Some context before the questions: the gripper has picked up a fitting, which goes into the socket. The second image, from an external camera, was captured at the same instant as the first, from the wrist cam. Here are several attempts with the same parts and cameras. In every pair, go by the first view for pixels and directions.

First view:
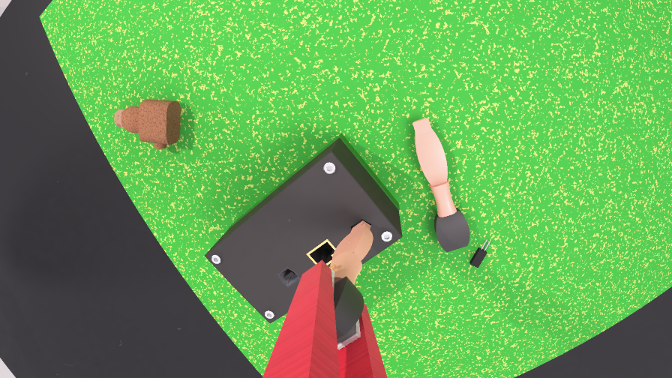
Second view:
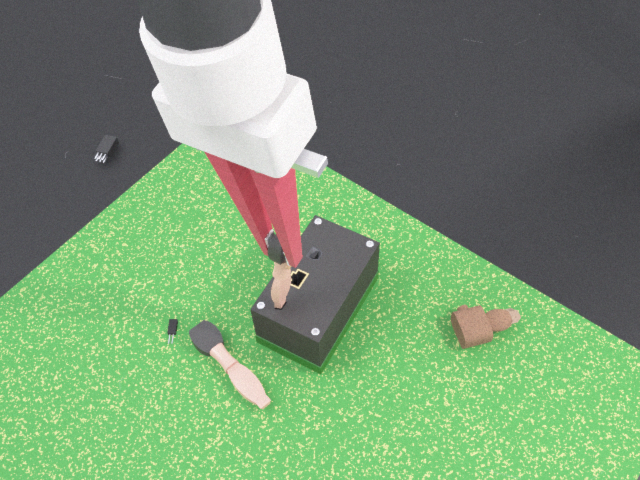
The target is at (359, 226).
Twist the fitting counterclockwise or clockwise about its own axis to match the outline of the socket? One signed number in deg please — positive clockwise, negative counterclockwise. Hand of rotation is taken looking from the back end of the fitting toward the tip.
0
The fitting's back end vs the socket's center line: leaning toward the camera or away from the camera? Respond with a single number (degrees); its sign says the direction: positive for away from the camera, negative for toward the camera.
0

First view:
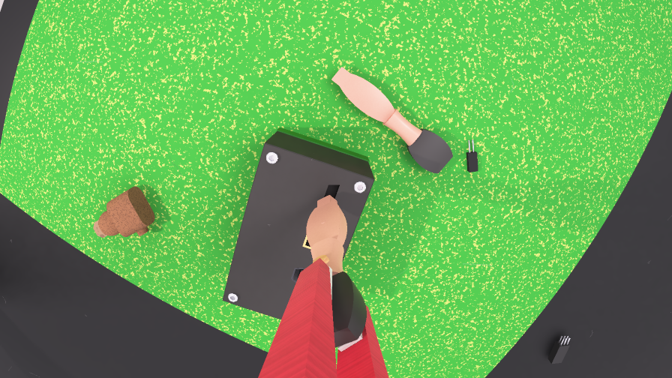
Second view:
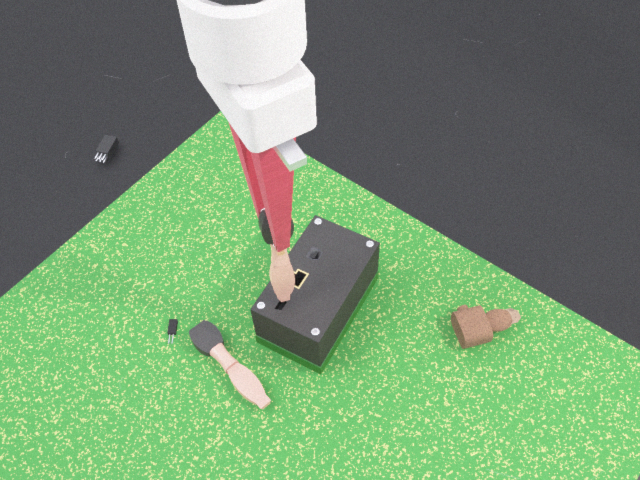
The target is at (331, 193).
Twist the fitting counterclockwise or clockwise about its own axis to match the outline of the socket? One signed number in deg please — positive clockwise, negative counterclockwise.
-43
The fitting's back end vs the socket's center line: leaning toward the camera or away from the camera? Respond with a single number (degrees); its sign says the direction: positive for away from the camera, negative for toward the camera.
10

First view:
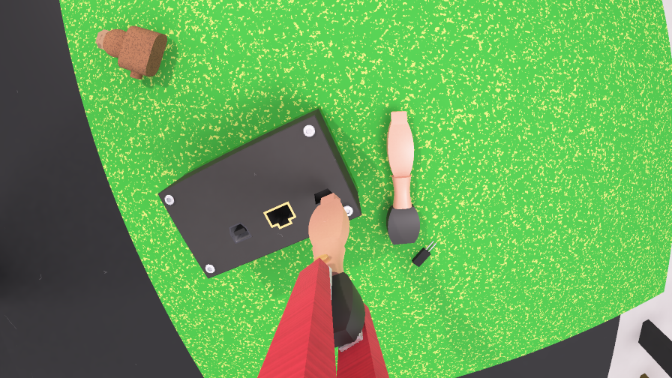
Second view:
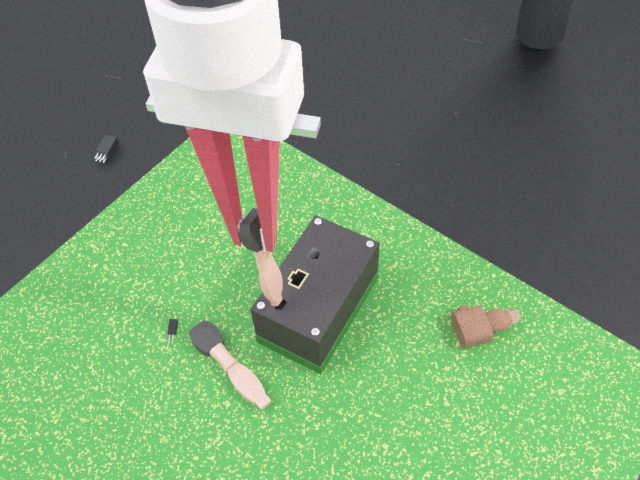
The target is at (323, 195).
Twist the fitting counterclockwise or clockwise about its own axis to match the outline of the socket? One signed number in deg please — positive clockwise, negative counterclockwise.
1
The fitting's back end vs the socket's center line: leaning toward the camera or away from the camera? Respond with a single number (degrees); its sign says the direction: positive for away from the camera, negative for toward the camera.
11

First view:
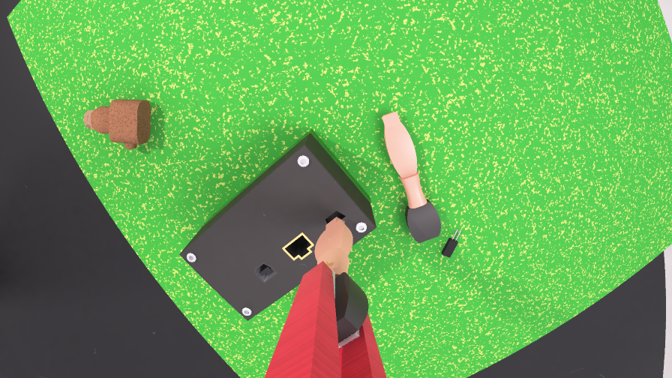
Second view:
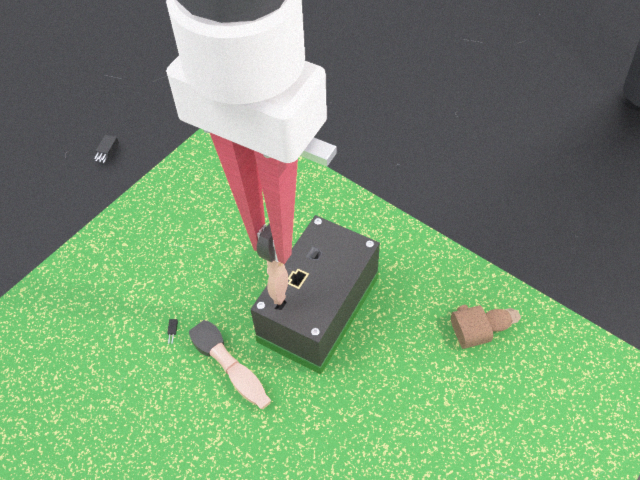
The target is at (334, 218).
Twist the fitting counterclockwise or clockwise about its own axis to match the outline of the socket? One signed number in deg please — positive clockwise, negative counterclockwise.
0
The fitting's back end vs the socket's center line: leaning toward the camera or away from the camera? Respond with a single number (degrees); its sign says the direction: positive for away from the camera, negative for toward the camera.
0

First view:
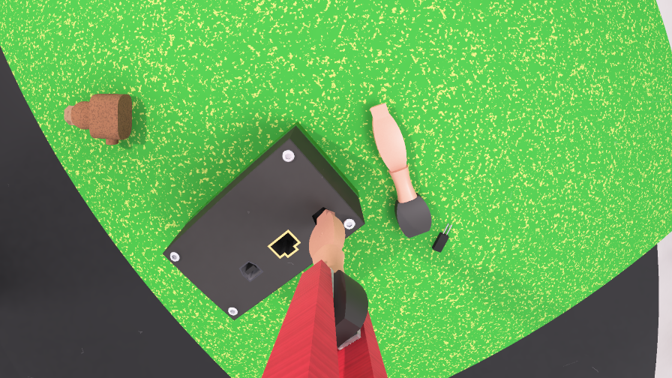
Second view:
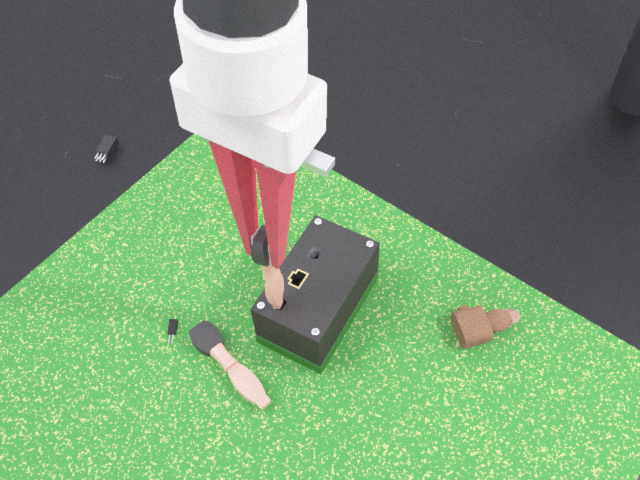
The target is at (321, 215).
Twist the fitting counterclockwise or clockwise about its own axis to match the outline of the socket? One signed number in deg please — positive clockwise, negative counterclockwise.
9
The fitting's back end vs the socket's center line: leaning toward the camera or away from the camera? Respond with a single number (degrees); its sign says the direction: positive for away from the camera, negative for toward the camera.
2

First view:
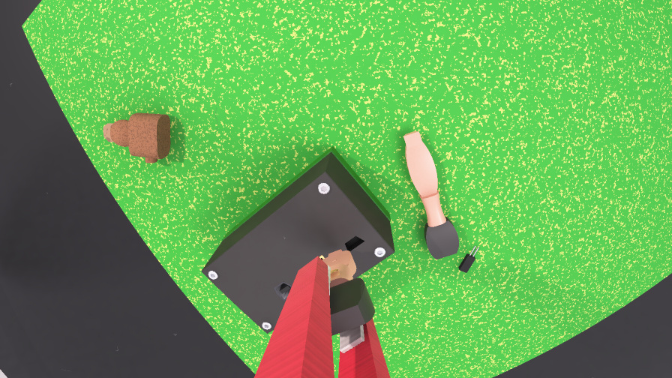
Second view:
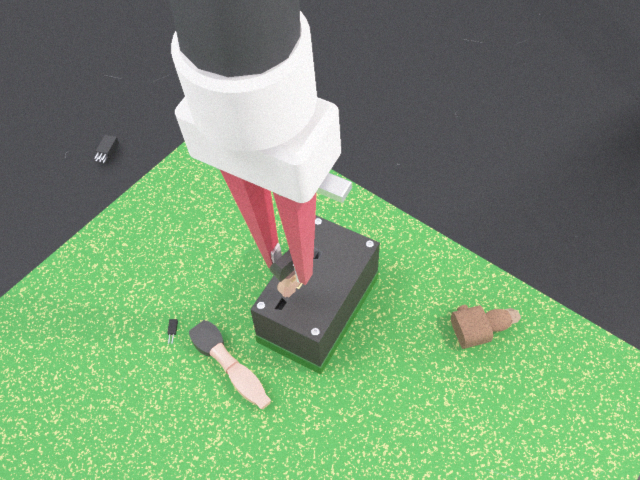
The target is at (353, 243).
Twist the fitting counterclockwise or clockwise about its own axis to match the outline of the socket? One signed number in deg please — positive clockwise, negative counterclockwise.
-18
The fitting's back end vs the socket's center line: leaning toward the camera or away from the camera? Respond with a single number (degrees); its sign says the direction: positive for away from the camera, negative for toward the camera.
-17
